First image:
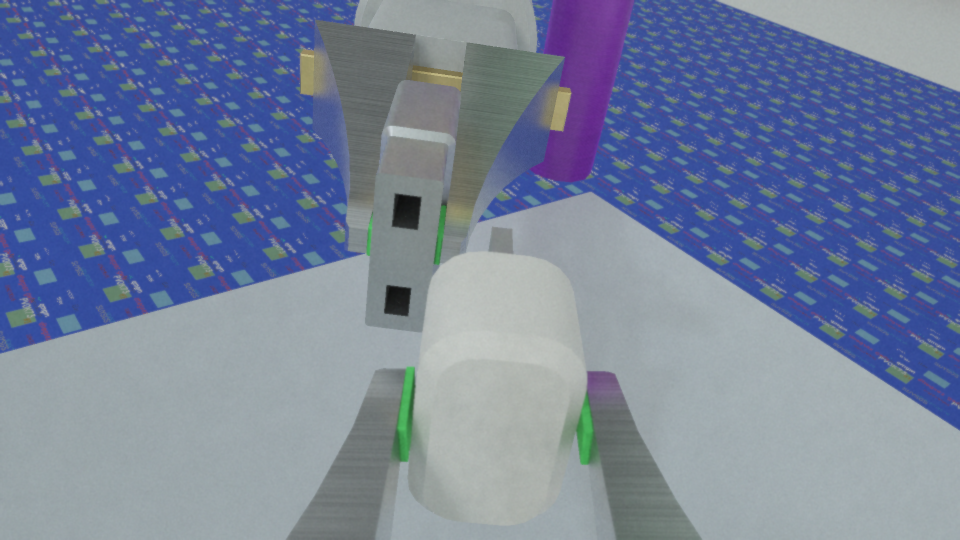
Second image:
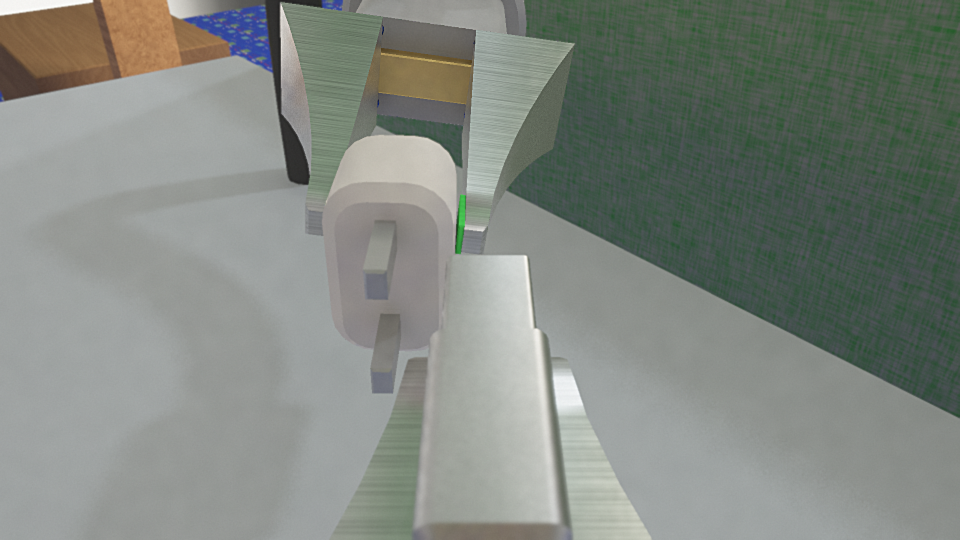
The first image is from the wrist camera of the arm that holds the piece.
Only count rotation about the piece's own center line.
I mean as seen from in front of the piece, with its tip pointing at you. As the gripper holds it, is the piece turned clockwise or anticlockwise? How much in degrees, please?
anticlockwise, 6°

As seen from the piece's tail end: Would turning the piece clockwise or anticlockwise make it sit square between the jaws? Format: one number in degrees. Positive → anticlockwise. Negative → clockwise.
6

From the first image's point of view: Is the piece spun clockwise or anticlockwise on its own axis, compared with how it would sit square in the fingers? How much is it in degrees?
clockwise, 6°
